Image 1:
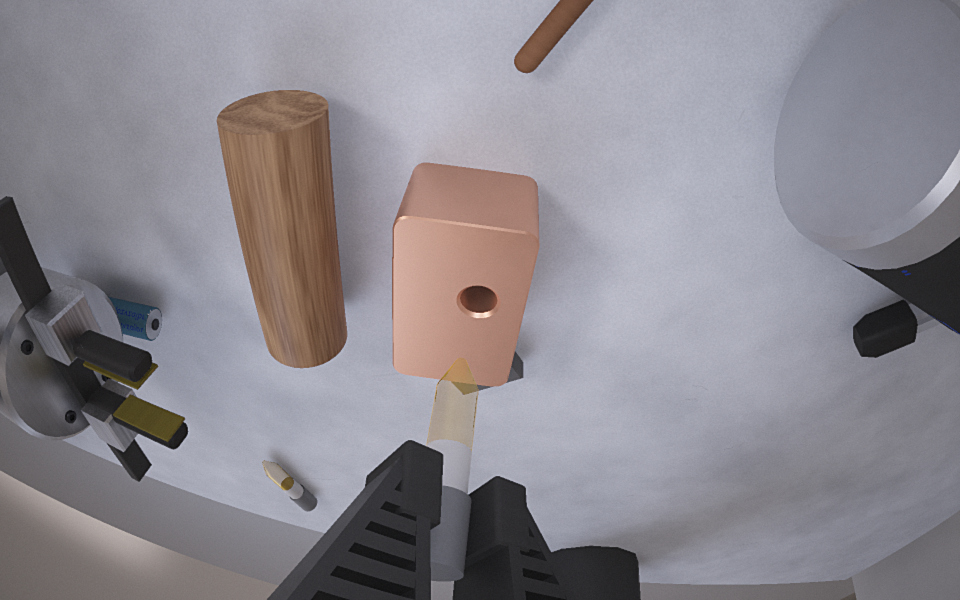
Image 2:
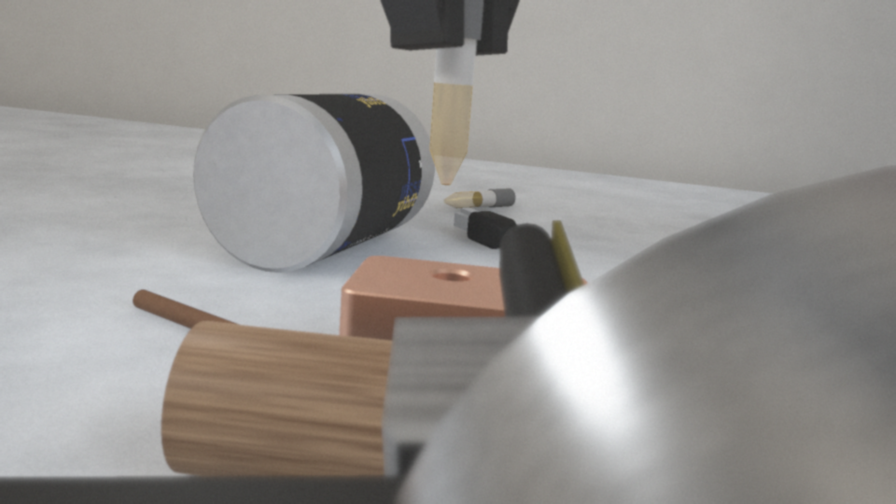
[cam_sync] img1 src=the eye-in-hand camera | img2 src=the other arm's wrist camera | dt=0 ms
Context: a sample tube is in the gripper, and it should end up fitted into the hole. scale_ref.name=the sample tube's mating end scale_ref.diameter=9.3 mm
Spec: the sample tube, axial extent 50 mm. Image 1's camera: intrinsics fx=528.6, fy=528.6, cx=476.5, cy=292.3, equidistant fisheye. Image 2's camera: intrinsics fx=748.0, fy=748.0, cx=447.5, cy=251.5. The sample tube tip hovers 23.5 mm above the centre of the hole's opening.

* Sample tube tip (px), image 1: [461, 360]
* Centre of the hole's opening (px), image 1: [478, 302]
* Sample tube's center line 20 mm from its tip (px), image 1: [451, 434]
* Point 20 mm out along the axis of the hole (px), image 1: [471, 359]
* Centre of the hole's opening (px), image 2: [451, 274]
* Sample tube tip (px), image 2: [446, 184]
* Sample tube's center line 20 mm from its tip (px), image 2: [452, 102]
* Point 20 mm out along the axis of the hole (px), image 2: [458, 198]
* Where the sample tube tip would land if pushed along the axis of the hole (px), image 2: [438, 276]
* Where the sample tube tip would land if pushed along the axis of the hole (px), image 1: [470, 292]

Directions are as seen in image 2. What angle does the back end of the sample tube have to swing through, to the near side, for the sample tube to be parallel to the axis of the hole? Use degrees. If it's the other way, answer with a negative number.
0

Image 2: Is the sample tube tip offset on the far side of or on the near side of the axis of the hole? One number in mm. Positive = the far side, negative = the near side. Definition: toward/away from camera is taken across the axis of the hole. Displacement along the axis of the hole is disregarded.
-2.1

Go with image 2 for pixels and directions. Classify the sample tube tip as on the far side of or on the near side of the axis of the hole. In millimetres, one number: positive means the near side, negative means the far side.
2.1
